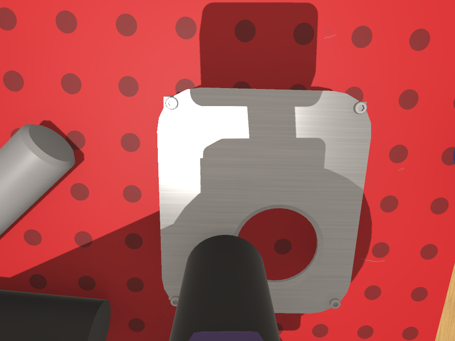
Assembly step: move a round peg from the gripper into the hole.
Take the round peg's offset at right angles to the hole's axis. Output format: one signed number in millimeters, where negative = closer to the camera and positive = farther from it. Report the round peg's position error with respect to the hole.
4.9
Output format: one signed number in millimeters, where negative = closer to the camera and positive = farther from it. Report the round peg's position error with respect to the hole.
4.9
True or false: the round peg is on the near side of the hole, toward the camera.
False
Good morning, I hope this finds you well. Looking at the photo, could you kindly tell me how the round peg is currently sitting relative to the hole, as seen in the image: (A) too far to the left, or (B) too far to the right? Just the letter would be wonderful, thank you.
A
